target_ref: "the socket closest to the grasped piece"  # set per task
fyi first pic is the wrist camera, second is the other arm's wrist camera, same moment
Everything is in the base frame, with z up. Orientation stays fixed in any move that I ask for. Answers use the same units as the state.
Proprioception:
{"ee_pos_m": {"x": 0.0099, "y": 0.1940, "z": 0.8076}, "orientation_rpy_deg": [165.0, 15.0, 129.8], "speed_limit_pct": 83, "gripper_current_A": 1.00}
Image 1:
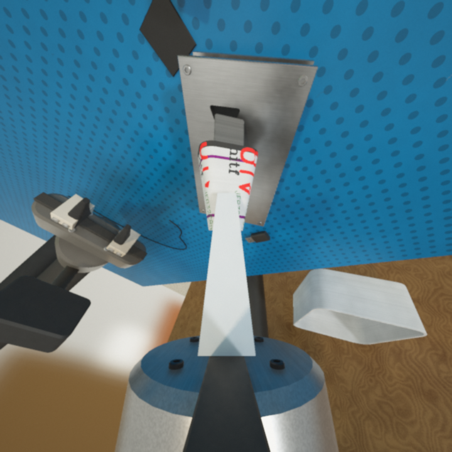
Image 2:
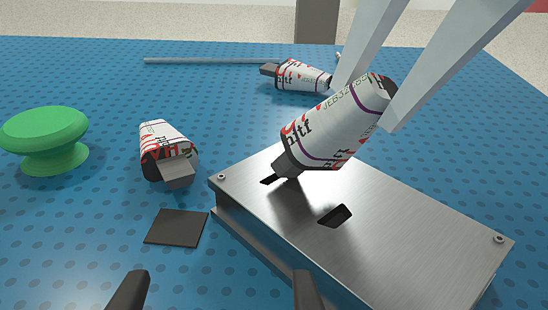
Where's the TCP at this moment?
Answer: {"x": 0.0099, "y": 0.1940, "z": 0.8076}
